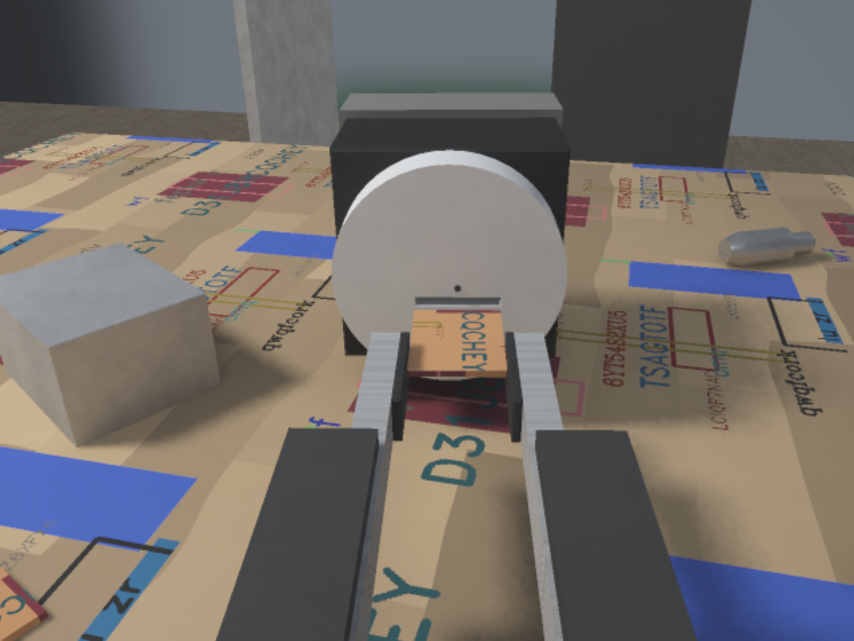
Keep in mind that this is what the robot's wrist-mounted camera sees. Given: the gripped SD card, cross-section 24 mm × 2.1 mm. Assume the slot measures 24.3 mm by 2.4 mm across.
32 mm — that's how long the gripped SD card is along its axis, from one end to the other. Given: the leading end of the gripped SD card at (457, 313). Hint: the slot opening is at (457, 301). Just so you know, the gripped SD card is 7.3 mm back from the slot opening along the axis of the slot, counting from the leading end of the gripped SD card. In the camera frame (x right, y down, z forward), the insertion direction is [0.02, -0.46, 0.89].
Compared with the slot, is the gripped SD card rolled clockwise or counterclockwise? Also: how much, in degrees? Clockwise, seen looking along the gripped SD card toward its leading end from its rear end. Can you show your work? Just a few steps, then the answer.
Across its leading end, its midline runs from (414, 312) to (500, 313)
Matched to the slot, that would run from (414, 312) to (500, 313)
So it's rolled about 0°
Final answer: 0 deg
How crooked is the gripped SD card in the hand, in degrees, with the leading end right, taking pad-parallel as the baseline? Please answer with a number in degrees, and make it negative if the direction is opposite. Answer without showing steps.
0
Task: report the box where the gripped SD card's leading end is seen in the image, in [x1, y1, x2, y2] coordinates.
[414, 309, 500, 316]
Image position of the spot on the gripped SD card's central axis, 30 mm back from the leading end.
(457, 369)
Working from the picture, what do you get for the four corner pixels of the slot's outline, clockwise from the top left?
(415, 297), (500, 298), (499, 305), (415, 305)
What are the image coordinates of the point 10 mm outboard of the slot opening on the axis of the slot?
(457, 317)
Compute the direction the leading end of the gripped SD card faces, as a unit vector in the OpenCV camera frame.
[0.02, -0.46, 0.89]
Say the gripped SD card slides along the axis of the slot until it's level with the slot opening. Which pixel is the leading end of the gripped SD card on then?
(457, 301)
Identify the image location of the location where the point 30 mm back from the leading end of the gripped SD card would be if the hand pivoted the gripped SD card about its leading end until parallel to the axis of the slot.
(457, 369)
